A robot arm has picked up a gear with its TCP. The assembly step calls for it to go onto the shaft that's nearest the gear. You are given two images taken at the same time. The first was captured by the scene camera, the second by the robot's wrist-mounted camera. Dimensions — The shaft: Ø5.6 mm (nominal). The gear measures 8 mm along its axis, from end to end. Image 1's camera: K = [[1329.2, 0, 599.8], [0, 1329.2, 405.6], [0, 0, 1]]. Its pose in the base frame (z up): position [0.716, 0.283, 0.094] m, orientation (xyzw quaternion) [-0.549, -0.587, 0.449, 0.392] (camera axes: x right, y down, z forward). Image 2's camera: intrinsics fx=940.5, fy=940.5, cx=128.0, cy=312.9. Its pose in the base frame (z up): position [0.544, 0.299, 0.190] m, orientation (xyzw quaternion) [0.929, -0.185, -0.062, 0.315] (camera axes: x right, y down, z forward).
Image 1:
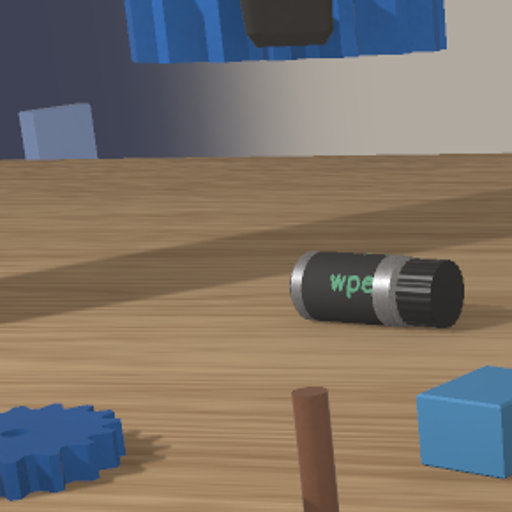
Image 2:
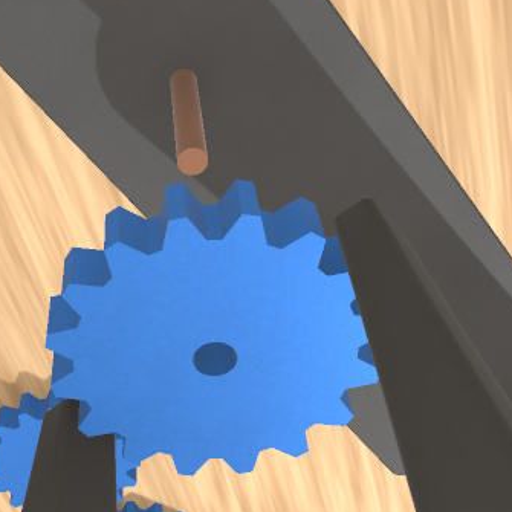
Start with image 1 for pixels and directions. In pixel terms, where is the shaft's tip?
(309, 391)
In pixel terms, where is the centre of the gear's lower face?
(292, 55)
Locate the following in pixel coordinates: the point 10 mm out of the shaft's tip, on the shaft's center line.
(303, 328)
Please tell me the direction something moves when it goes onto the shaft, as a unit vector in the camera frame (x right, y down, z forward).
[0.03, 0.96, 0.29]
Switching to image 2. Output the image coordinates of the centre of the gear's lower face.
(210, 320)
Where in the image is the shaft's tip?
(192, 161)
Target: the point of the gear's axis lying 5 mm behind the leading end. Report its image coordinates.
(213, 344)
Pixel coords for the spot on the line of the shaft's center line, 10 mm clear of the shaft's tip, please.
(195, 189)
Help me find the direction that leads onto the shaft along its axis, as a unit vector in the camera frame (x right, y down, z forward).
[0.00, -0.61, 0.79]
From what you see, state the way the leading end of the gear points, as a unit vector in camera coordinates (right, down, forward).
[0.00, -0.61, 0.79]
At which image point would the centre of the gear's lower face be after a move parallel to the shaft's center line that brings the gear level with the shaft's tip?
(190, 148)
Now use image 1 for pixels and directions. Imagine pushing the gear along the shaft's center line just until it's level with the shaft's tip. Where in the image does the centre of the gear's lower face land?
(325, 392)
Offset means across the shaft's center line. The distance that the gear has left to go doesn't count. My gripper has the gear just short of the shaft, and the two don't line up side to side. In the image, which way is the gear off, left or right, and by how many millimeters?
Right, 2.3 mm
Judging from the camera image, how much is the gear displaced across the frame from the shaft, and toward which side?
2.3 mm toward the right
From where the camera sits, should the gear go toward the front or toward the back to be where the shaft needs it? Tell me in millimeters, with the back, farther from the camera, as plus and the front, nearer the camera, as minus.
+1.5 mm
